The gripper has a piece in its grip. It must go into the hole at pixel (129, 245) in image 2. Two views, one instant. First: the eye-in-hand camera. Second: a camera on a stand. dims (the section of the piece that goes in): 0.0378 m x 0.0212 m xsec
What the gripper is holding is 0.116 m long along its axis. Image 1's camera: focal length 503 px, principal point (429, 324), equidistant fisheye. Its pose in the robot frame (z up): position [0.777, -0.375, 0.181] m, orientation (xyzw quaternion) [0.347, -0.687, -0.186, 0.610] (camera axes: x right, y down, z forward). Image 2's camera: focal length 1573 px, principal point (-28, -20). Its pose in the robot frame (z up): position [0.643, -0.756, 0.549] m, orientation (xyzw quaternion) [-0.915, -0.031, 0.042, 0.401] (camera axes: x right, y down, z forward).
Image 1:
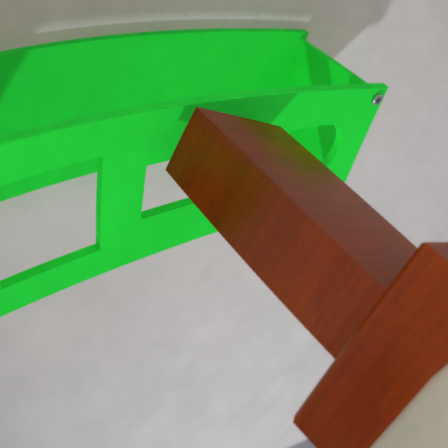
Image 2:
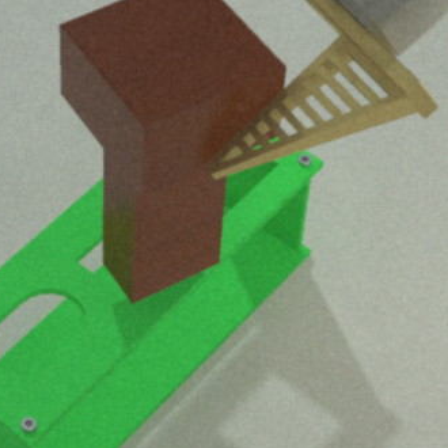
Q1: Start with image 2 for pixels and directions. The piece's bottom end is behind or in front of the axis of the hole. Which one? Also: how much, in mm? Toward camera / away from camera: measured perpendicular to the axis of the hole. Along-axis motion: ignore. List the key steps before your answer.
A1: Image 2: tip at (160, 263), hole at (129, 245)
Image 1: tip at (225, 145), hole at (192, 180)
Let g be the gap along the axis, d the offset away from image 2's camera, and s the offset to the right in image 2
s ≈ 12.2 mm
In image 2 it looks -6.2 mm out along the axis: 0.61 g + 0.79 d - 0.01 s = -6.2
In image 1 it looks 15.0 mm across the axis (right is positive): -1.0 d + 0.04 s = 15.0
Solving: g = 8.8 mm, d = -14.5 mm
Answer: In front, 14.5 mm
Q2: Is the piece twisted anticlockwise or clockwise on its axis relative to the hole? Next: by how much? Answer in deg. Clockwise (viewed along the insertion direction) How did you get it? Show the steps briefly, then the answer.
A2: Across its tip, its midline runs from (117, 283) to (203, 243)
Matched to the hole, that would run from (128, 294) to (192, 233)
So it's rolled about 19° clockwise
Answer: Clockwise, 19 degrees
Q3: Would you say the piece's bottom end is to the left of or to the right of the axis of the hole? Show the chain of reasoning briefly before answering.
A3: Tip at (160, 263), hole at (129, 245)
Gap along the axis ≈ 8.8 mm
Pushed straight in, it lands at (160, 277)
Its miss has a component of 32.3 px to the right
Scale that way ≈ 2.65 px/mm
Offset = 32.3 / 2.65 = 12.2 mm
Answer: Right
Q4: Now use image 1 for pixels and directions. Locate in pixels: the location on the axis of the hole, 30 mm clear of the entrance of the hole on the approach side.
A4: (239, 233)
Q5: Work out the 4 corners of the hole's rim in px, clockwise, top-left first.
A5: (146, 165), (243, 144), (230, 193), (140, 219)
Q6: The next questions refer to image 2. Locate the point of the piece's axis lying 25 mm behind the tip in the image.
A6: (162, 220)
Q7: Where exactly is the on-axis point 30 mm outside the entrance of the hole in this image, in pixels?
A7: (130, 194)
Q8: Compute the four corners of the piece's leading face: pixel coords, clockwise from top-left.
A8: (102, 263), (188, 223), (219, 263), (132, 304)
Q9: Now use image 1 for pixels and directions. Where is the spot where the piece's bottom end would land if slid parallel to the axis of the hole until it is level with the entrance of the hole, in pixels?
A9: (212, 132)
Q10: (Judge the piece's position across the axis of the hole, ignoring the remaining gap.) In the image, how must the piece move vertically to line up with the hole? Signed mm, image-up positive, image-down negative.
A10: -15.6 mm
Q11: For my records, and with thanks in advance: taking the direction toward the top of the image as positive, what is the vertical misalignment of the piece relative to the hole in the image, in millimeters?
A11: +15.6 mm
